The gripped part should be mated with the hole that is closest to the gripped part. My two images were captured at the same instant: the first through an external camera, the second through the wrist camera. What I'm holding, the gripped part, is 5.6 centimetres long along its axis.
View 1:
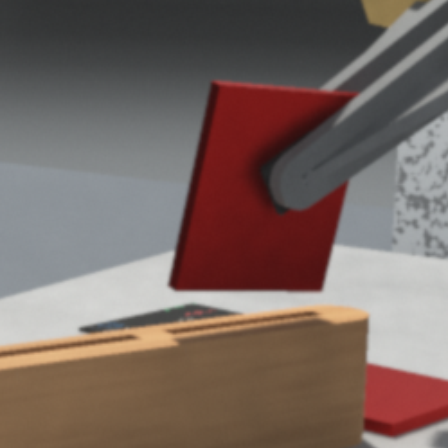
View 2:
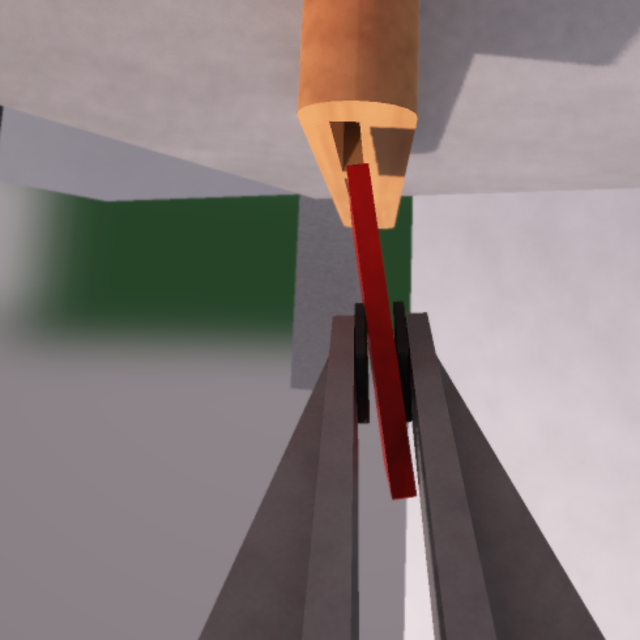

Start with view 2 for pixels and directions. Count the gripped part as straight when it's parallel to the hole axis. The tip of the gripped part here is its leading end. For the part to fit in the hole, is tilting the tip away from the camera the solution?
No
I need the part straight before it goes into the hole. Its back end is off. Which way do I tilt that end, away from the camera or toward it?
Away from the camera.
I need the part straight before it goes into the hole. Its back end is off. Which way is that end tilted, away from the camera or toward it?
Toward the camera.
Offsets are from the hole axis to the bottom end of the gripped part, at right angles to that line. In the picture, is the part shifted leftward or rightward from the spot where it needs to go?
It's shifted rightward.
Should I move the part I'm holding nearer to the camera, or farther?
I should move it nearer.
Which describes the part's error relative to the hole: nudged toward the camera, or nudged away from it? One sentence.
It's nudged away from the camera.
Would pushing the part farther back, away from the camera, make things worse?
Yes
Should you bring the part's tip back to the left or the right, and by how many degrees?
The right, 9.6°
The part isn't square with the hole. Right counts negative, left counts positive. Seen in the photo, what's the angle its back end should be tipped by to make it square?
9.6°
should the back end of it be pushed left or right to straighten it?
left
